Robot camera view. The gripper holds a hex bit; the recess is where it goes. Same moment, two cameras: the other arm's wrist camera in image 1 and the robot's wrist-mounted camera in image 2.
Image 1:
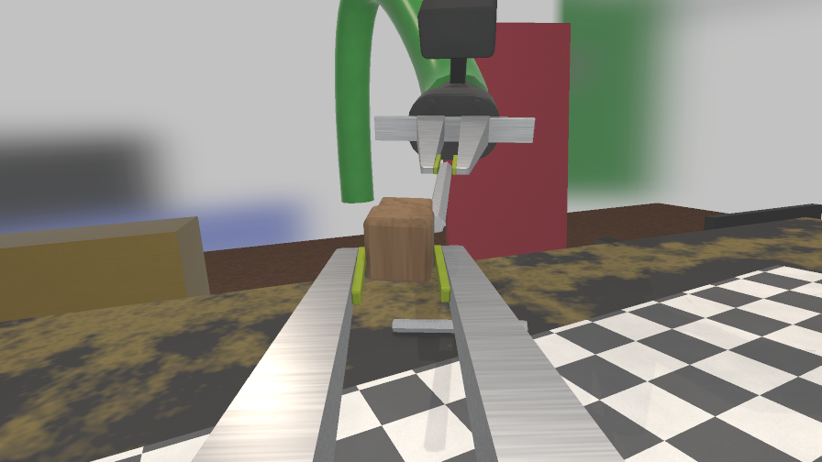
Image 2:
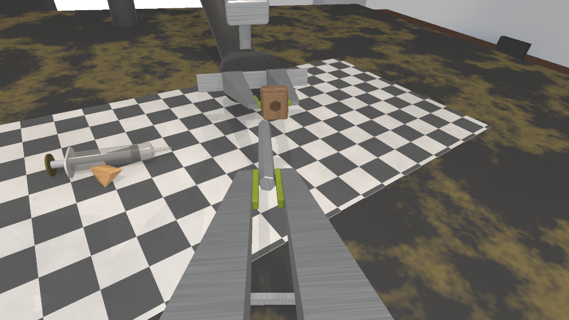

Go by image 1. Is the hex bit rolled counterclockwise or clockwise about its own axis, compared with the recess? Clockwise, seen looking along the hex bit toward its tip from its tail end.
Counterclockwise
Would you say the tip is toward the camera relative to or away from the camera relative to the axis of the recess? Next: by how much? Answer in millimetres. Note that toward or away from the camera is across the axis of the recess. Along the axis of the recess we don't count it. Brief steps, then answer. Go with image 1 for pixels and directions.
Image 1: tip at (435, 225), recess at (407, 222)
Image 2: tip at (264, 124), recess at (275, 106)
Let g be the gap along the axis, d the offset away from image 1's camera, and s the offset to the right in image 1
s ≈ 10.2 mm
In image 1 it looks 2.5 mm out along the axis: 0.42 g - 0.91 d + 0.07 s = 2.5
In image 2 it looks 10.4 mm out along the axis: 0.26 g + 0.96 d + 0.08 s = 10.4
Solving: g = 16.3 mm, d = 5.6 mm
Answer: 5.6 mm away
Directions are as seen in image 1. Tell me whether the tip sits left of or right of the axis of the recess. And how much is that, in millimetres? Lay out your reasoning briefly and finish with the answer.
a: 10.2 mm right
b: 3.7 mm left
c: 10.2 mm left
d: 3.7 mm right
Tip at (435, 225), recess at (407, 222)
Gap along the axis ≈ 16.3 mm
Pushed straight in, it lands at (431, 243)
Its miss has a component of 28.8 px right
Scale that way ≈ 2.81 px/mm
Offset = 28.8 / 2.81 = 10.2 mm
Answer: a
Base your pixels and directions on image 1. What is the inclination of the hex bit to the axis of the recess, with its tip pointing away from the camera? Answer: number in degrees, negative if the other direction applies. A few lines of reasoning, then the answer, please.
Tip at (435, 225)
50 mm back along its center line: (442, 185)
If it were straight, that would be at (442, 184)
The difference has a component of 0.7 px away from the camera
At about 1.93 px/mm, that's 0.7 / 1.93 = 0.4 mm
Its tail end leans asin(0.4 / 50) = 0° that way
Answer: 0
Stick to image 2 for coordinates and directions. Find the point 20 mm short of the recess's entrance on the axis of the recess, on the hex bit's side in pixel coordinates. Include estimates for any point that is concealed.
(276, 114)
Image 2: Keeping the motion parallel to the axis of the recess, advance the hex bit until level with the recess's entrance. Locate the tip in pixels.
(263, 117)
